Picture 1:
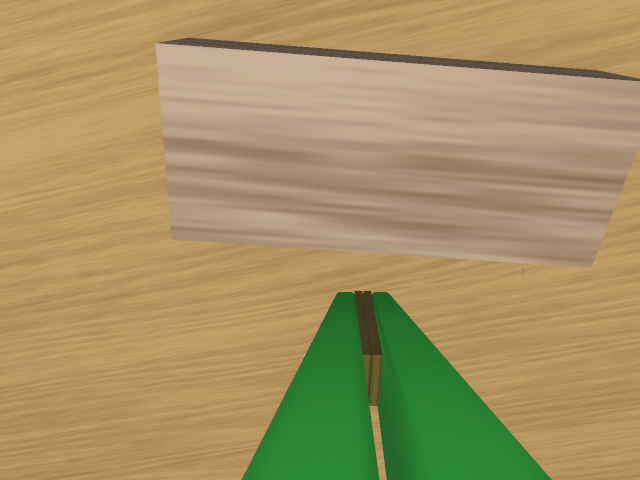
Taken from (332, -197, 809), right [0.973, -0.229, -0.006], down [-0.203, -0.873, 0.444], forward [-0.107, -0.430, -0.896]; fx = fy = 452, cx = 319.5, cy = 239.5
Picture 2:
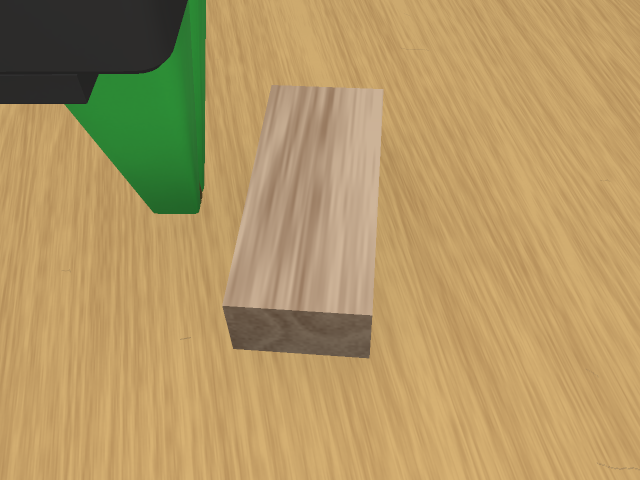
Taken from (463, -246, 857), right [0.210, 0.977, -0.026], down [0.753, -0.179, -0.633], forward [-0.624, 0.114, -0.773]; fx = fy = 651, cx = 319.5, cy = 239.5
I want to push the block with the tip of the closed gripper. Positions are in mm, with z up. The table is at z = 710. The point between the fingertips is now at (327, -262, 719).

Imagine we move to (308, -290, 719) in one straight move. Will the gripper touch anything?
No

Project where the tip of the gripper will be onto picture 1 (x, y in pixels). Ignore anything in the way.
(311, 409)

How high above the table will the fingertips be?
9 mm

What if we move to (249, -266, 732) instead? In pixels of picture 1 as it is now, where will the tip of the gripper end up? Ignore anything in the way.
(48, 418)

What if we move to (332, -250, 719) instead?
(375, 265)

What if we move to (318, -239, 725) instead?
(299, 250)
